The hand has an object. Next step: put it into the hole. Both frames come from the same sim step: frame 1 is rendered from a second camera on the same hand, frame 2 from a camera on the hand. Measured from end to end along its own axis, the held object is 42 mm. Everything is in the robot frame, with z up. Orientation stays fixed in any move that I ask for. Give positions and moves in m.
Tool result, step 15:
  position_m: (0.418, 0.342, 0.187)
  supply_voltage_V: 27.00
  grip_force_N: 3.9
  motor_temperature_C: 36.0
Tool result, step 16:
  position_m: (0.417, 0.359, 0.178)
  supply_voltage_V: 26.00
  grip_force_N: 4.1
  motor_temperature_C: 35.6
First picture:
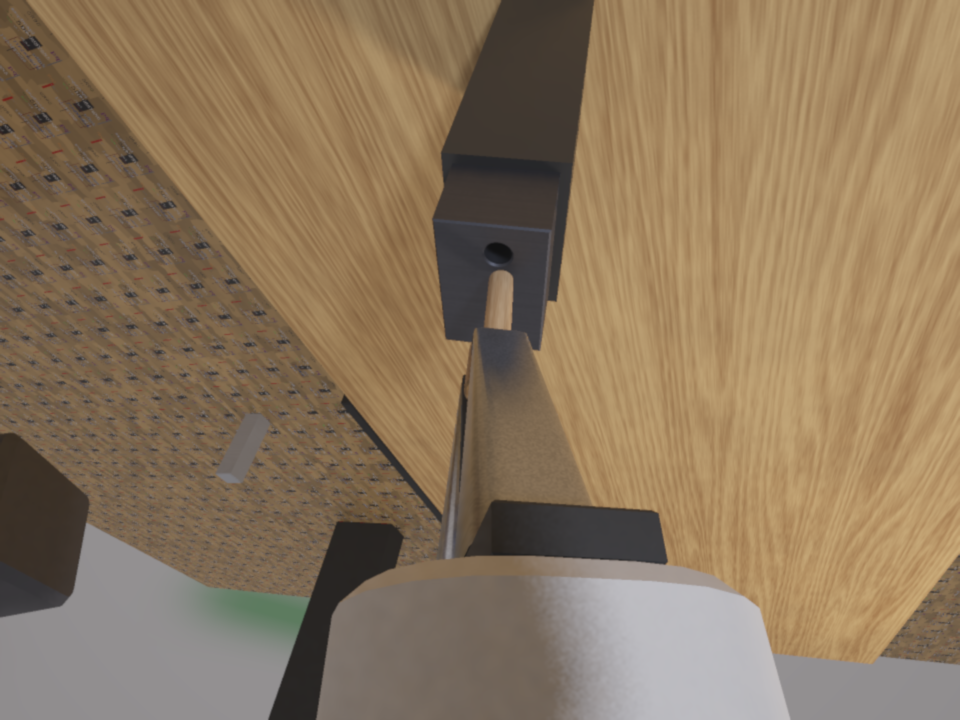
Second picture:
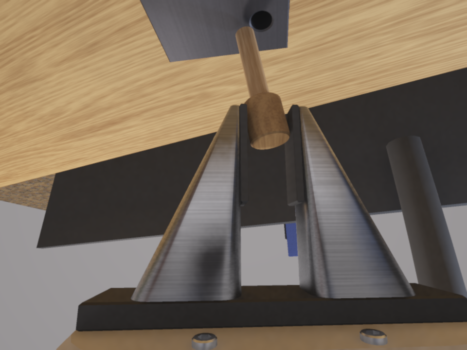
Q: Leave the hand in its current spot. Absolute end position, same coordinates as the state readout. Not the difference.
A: (0.417, 0.359, 0.178)
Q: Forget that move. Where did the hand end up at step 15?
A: (0.418, 0.342, 0.187)
